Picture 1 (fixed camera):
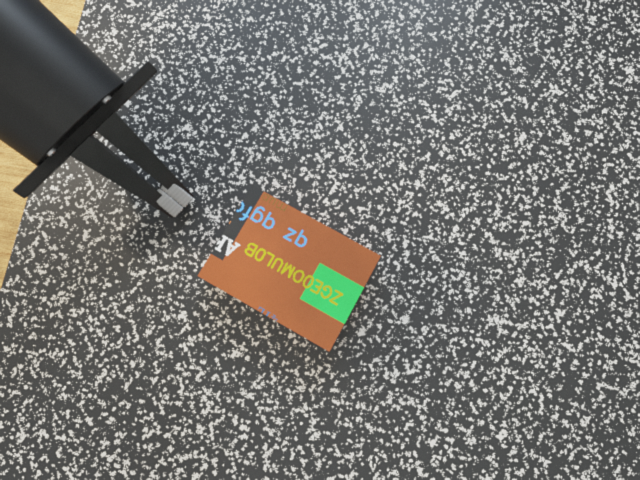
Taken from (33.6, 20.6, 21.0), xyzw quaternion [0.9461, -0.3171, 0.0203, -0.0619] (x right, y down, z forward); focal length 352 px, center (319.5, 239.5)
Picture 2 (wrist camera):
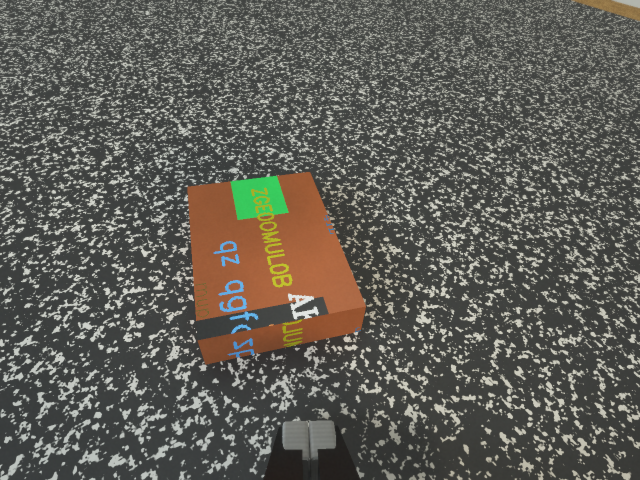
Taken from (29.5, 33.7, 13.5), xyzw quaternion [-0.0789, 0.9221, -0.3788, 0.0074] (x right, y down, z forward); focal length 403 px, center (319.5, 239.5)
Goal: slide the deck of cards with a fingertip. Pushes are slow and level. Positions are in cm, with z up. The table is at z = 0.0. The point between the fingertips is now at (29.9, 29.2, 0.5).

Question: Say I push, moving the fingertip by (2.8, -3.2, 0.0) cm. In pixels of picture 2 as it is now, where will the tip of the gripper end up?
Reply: (249, 328)

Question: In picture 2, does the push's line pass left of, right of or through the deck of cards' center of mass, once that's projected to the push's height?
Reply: Left of it

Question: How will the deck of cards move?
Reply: It slides, and turns clockwise by about 10° (seen from above).
